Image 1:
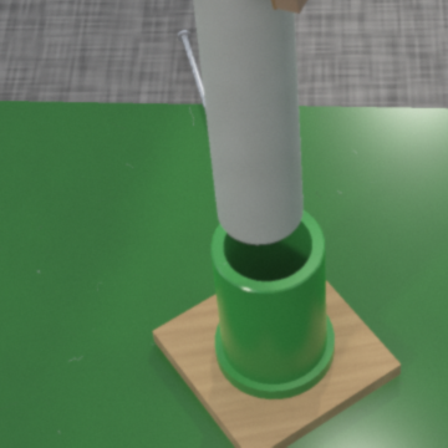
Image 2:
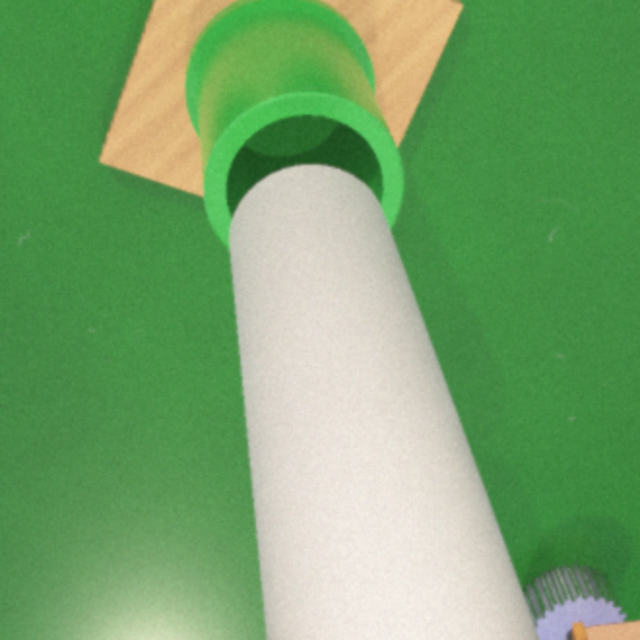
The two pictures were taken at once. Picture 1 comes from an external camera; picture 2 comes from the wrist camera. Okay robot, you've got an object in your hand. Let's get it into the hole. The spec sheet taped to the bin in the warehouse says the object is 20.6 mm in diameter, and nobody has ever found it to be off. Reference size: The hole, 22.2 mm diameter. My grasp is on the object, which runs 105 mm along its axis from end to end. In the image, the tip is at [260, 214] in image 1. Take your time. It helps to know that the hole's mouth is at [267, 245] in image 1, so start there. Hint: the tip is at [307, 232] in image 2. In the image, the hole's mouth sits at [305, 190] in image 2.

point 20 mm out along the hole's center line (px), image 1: [264, 194]
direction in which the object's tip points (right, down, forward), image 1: [0.04, 0.67, 0.74]
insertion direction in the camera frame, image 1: [0.04, 0.67, 0.74]
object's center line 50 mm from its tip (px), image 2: [357, 453]
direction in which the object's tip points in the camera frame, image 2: [-0.14, -0.48, 0.86]
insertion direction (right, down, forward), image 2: [-0.14, -0.48, 0.86]
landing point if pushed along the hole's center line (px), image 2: [298, 195]
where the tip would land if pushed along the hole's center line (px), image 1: [263, 245]

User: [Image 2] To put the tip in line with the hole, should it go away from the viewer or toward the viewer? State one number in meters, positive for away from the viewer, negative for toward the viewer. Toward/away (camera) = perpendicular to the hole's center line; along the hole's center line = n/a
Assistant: -0.0005
